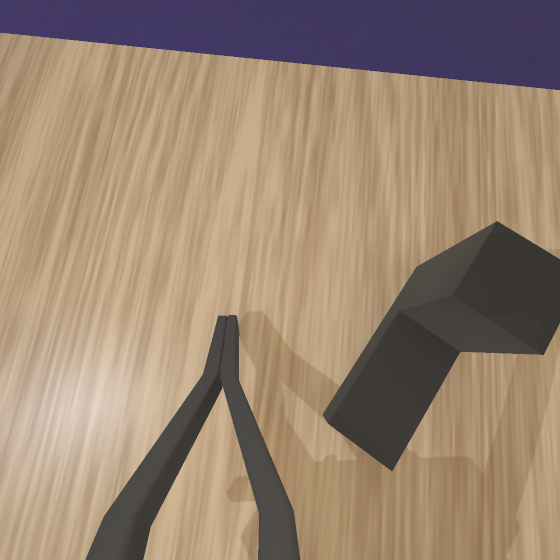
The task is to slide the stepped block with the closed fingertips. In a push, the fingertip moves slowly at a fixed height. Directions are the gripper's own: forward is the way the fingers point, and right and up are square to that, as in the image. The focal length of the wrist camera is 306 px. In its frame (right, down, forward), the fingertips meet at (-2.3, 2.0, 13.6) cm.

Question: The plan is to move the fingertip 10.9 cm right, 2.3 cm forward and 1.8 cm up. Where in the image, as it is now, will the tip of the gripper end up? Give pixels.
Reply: (462, 255)

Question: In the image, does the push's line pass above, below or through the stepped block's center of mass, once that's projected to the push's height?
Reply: Above it

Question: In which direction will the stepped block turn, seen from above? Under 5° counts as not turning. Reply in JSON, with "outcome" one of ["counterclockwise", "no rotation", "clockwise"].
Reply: {"outcome": "clockwise"}
